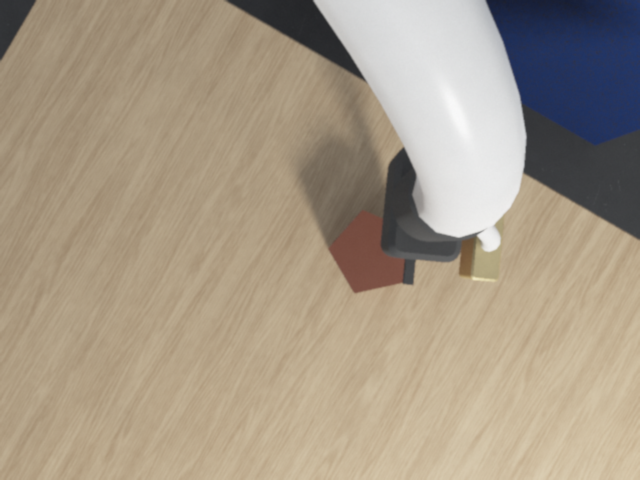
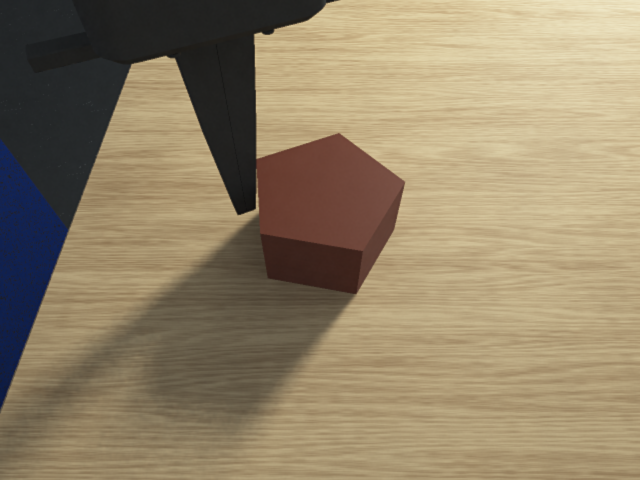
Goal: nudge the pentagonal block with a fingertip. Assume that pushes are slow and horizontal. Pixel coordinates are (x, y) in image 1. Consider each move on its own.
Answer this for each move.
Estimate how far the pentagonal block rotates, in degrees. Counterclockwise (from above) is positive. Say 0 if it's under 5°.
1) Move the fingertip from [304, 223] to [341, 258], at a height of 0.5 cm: 21
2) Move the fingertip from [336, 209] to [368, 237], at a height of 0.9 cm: -13
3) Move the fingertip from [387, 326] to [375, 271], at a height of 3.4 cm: 0
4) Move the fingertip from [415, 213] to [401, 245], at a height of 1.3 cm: -19
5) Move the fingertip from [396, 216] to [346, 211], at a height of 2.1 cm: 14
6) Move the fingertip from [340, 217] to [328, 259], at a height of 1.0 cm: 19
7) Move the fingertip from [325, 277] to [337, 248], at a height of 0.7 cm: -23
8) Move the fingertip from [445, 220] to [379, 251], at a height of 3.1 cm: 0
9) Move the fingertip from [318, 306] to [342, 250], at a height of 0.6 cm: -26
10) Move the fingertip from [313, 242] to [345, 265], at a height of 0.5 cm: 22
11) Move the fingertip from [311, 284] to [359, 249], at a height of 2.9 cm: -20
